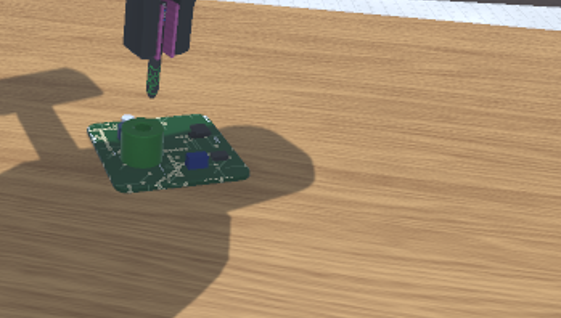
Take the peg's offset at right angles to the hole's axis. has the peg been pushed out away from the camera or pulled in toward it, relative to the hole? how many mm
pushed out away from the camera, 5 mm
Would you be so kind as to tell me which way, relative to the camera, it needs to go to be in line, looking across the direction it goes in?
Toward the camera
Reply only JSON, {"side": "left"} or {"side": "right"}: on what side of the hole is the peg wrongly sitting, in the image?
{"side": "right"}
